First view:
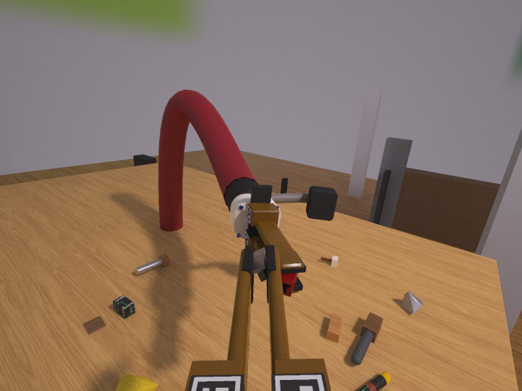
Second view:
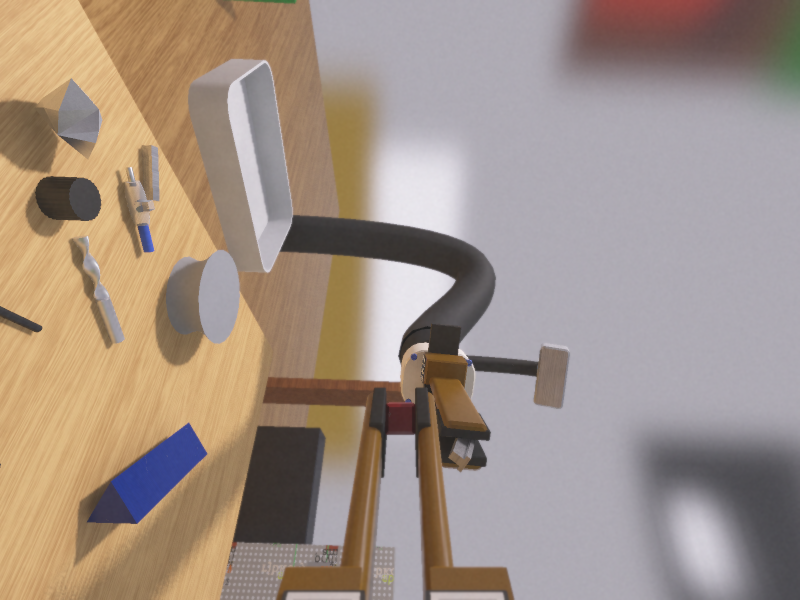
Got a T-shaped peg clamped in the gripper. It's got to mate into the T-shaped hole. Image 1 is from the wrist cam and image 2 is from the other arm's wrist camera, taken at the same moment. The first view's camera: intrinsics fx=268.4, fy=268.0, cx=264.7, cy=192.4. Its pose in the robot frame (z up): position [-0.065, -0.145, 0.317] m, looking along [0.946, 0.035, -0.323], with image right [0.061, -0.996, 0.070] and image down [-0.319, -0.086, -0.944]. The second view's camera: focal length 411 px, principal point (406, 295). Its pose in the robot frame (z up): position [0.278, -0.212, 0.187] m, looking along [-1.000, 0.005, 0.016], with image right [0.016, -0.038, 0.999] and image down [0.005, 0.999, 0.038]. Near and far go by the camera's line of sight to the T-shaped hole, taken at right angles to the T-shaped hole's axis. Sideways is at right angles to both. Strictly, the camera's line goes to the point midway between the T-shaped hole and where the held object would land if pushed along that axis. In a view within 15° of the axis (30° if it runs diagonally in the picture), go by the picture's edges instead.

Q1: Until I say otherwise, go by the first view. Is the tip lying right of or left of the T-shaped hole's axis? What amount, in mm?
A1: 24.8 mm left
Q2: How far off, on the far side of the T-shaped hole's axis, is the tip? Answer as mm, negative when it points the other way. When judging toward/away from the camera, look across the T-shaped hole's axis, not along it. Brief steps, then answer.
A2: Tip at (261, 254), T-shaped hole at (283, 288)
Gap along the axis ≈ 4.1 mm
Pushed straight in, it lands at (263, 251)
Its miss has a component of 22.0 px toward the camera
Scale that way ≈ 1.17 px/mm
Offset = 22.0 / 1.17 = 18.8 mm
Final answer: -18.8
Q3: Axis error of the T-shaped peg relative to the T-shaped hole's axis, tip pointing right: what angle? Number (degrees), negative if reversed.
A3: -11
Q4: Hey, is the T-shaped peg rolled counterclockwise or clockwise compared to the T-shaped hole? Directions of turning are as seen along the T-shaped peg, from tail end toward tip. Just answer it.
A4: Counterclockwise
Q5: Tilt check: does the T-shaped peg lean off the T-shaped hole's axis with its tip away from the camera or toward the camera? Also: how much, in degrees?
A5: 19° away
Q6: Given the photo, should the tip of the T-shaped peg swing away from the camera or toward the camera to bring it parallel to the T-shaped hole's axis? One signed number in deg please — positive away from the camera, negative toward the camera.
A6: -19
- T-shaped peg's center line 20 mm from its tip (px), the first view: (261, 263)
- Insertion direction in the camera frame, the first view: [0.30, -0.27, 0.92]
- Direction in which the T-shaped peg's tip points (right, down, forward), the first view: [-0.01, -0.06, 1.00]
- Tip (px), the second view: (458, 460)
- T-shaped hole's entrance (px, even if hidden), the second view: (401, 416)
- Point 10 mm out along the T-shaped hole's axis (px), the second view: (401, 415)
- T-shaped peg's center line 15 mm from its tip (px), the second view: (462, 446)
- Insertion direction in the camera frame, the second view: [0.00, -0.24, -0.97]
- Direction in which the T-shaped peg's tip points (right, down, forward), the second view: [-0.26, 0.04, -0.97]
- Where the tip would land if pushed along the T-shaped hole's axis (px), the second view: (459, 461)
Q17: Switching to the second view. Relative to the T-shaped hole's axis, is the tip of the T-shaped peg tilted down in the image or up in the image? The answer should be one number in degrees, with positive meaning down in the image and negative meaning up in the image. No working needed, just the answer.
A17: 16
